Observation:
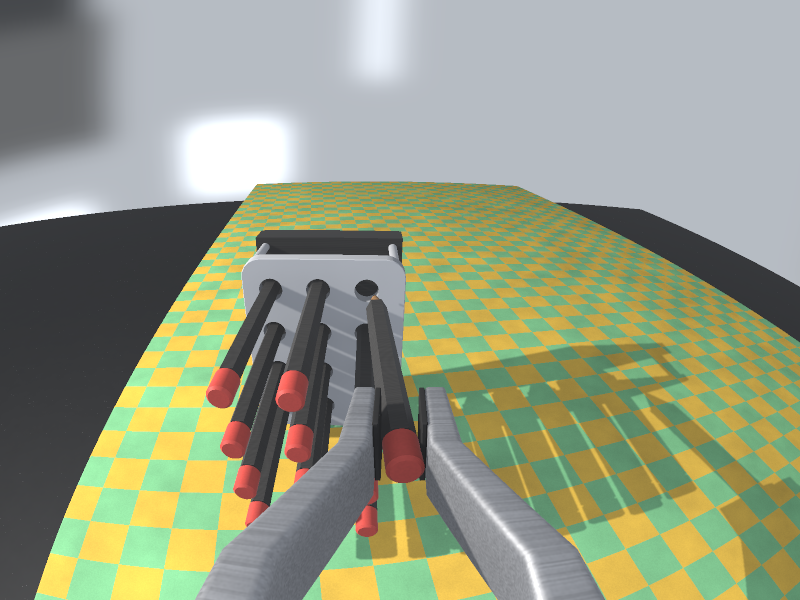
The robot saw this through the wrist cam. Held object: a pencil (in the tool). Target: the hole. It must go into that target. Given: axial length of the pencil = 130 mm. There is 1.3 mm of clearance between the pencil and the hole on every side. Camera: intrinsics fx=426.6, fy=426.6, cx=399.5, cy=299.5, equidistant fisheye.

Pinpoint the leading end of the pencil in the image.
(374, 295)

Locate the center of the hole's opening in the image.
(366, 290)

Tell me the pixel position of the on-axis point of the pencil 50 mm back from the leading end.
(381, 336)

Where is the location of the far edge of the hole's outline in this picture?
(366, 301)

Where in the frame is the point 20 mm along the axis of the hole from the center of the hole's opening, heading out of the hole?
(366, 307)

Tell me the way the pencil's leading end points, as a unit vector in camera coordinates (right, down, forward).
[-0.11, -0.36, 0.93]

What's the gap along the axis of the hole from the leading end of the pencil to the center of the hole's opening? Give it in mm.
2.4 mm

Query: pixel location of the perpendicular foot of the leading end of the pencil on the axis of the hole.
(366, 292)

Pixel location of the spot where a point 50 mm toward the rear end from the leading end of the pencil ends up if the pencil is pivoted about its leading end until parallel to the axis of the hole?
(375, 345)

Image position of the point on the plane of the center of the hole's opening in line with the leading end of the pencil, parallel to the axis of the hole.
(374, 293)

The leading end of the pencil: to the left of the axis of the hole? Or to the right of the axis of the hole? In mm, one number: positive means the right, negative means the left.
4.0

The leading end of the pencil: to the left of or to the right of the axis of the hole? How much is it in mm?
Right, 4.0 mm

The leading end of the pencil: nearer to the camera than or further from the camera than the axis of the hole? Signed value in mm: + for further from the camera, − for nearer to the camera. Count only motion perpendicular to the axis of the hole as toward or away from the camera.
1.5

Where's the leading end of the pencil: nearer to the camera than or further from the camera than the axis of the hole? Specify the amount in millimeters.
Further, 1.5 mm

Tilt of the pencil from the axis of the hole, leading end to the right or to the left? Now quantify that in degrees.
Left, 3°

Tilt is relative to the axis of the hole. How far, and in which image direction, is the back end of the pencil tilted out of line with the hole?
3° to the right

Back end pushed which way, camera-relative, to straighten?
Away from the camera.

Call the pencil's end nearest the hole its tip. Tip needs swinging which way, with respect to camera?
Toward the camera.
